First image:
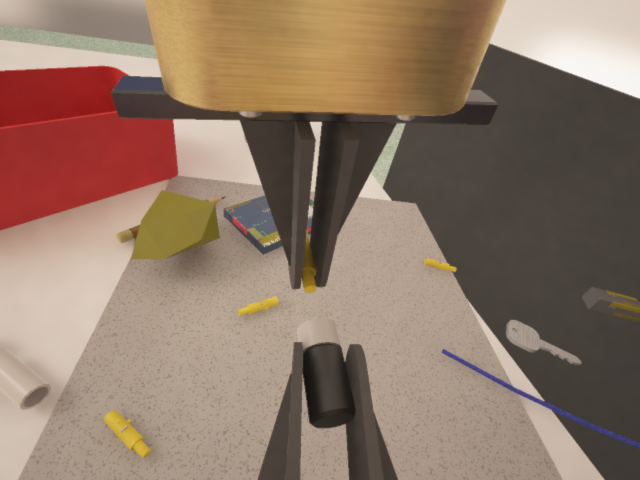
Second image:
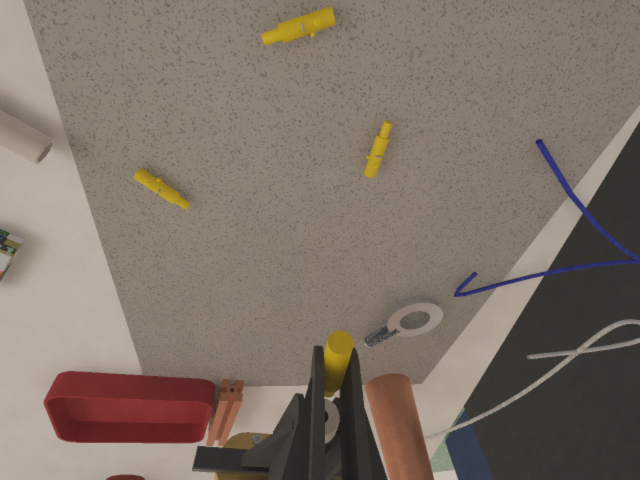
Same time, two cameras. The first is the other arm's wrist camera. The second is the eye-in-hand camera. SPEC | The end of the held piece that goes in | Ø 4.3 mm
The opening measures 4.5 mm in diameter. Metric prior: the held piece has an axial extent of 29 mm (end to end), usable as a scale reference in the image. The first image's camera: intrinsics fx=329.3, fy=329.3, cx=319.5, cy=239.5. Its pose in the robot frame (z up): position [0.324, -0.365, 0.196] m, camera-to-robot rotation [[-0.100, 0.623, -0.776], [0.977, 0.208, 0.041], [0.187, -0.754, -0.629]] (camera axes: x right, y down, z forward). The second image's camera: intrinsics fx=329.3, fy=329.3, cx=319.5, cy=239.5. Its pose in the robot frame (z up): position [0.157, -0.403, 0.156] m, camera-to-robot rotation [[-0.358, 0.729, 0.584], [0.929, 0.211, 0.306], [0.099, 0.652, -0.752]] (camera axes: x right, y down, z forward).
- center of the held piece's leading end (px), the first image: (310, 289)
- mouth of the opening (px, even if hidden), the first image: (316, 327)
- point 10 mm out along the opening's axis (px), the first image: (311, 300)
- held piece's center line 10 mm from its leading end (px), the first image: (305, 267)
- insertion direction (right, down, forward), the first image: [0.17, 0.70, -0.69]
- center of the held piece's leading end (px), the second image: (328, 390)
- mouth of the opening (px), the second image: (321, 416)
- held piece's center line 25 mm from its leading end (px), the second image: (338, 350)
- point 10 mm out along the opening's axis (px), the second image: (324, 405)
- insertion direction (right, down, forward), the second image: [-0.09, 0.72, 0.69]
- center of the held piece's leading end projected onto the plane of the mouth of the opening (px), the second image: (323, 409)
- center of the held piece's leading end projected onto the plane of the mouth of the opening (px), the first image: (317, 330)

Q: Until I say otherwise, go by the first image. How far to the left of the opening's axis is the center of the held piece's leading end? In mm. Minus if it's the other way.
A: -0.2

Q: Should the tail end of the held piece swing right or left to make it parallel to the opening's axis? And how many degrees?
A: 0 degrees

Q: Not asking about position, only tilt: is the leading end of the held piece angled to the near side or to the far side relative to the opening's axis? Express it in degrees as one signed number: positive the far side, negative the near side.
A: 0

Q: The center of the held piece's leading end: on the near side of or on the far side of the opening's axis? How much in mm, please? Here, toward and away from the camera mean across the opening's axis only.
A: far side, 2.2 mm

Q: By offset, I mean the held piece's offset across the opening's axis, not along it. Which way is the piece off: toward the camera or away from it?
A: Away from the camera, 2.2 mm.

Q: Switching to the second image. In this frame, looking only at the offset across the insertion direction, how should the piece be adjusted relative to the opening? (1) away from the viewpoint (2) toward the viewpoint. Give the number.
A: 2

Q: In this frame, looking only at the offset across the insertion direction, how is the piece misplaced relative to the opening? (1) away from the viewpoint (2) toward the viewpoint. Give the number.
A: 1
